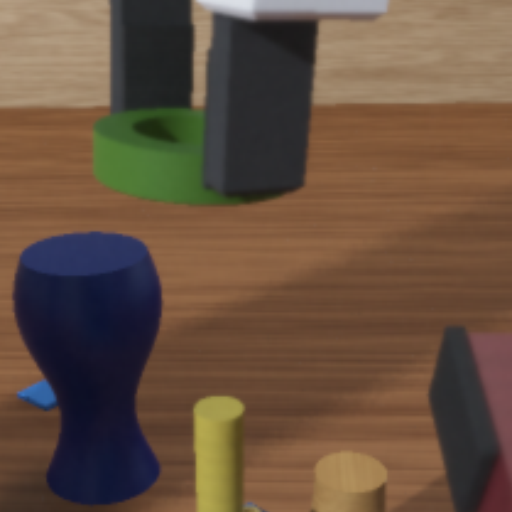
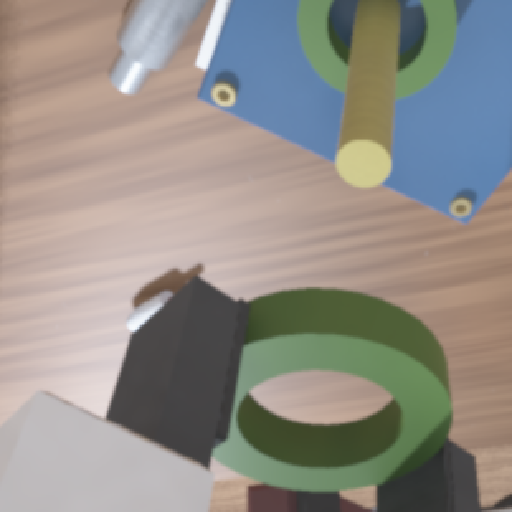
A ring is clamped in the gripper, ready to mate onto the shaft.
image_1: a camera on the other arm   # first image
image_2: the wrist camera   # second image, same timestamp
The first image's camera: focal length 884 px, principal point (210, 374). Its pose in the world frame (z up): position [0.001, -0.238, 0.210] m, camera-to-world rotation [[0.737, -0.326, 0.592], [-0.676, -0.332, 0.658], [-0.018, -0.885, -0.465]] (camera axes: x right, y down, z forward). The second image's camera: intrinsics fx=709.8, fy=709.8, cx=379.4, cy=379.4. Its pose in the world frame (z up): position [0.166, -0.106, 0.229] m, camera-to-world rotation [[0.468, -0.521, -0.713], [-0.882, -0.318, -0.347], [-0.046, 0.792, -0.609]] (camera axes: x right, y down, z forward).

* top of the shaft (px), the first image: (219, 408)
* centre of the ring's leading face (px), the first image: (195, 176)
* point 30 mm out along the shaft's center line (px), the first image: (216, 255)
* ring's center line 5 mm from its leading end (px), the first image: (196, 145)
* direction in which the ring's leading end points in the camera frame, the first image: [-0.06, 0.89, 0.46]
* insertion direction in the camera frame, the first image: [0.02, 0.89, 0.47]
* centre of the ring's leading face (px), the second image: (322, 377)
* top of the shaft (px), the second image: (363, 164)
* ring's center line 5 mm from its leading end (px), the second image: (321, 408)
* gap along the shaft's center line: 44 mm
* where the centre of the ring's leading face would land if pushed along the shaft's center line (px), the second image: (347, 173)
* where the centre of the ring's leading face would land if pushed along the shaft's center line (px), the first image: (201, 410)

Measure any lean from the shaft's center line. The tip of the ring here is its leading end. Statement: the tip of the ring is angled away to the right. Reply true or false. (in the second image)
false

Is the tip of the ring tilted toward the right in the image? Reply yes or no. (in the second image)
no

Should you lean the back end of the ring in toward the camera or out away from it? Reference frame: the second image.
away

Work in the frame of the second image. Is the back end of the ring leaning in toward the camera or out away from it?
toward

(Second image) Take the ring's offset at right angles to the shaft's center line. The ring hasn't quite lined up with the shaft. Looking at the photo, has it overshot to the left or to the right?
It has overshot to the left.

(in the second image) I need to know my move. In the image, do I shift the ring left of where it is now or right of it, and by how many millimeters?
Right of it, 3 mm

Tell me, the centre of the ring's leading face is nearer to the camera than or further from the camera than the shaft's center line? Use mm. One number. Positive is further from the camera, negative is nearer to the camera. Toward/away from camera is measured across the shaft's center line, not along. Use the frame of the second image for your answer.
2

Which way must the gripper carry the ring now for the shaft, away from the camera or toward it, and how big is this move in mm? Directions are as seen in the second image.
Toward the camera, 2 mm.

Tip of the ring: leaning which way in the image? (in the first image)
Left

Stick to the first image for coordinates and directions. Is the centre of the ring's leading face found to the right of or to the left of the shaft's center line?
left

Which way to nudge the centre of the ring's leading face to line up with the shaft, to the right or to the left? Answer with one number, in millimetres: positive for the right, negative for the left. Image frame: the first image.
3
